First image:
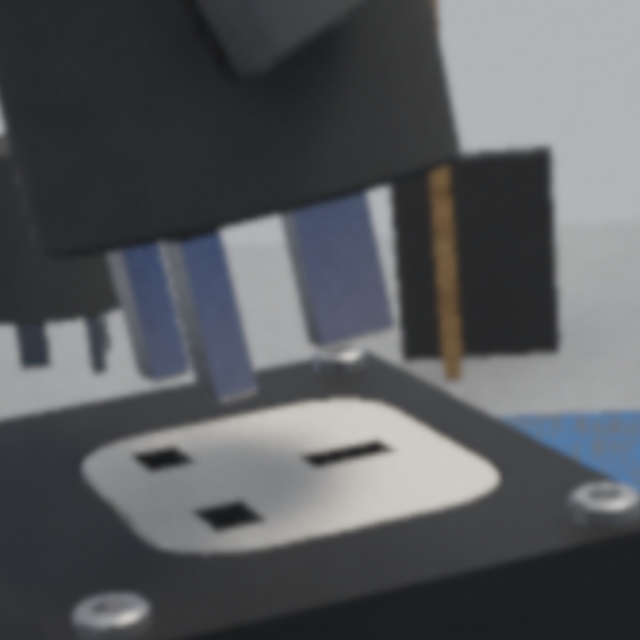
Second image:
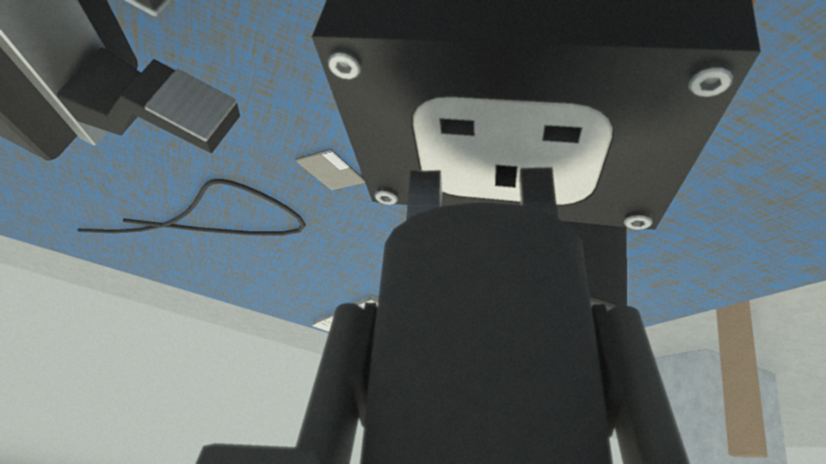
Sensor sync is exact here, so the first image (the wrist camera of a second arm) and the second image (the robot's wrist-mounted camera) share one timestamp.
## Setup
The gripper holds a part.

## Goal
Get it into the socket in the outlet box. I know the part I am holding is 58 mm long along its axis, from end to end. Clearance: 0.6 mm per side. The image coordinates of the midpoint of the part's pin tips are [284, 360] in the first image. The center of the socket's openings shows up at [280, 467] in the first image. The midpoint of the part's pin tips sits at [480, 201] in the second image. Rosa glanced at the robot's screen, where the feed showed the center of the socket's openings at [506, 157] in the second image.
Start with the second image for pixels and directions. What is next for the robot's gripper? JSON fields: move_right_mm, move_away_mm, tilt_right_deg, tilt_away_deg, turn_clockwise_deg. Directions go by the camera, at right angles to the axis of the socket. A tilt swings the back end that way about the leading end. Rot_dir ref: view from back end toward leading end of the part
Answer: {"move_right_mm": 4.4, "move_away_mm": -0.4, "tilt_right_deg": -8, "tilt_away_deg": 5, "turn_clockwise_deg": 0}
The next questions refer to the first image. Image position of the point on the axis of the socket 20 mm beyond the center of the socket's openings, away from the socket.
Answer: [260, 276]
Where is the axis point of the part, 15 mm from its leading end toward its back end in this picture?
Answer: [249, 209]
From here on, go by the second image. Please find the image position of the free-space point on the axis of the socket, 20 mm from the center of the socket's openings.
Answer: [496, 233]
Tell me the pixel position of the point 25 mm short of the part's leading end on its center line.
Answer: [481, 305]
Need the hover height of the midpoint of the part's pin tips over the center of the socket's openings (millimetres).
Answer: 12.4
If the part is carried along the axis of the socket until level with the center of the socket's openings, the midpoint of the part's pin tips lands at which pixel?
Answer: [487, 156]
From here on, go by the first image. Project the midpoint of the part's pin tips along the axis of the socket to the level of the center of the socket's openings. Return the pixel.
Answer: [296, 478]
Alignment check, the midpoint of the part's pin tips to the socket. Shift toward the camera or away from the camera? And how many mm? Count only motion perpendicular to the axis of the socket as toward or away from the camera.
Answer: 4.2 mm away
